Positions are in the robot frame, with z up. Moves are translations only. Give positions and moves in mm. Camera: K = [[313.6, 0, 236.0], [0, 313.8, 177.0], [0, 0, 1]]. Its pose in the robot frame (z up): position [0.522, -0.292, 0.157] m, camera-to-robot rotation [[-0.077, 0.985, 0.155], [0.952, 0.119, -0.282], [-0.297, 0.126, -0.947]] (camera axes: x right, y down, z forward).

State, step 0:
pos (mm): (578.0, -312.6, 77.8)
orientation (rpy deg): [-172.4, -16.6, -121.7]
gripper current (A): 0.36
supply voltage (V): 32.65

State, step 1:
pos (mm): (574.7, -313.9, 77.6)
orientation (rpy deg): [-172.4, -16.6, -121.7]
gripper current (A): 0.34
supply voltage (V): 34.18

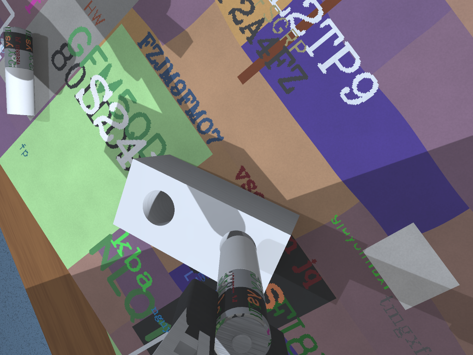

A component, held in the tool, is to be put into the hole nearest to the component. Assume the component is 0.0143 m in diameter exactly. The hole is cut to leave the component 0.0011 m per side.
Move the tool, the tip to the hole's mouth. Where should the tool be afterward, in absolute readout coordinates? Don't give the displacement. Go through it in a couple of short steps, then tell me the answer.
Now at (574.7, -313.9, 77.6)
Move by (2.7, -2.9, -9.3)
x: 574.7 + 2.7 = 577.4
y: -313.9 - 2.9 = -316.8
z: 77.6 - 9.3 = 68.3
So: (577.4, -316.8, 68.3)

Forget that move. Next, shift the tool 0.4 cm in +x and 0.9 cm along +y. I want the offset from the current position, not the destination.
(4.0, 9.0, 0.0)

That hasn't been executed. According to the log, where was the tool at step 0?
(578.0, -312.6, 77.8)

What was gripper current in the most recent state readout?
0.34 A
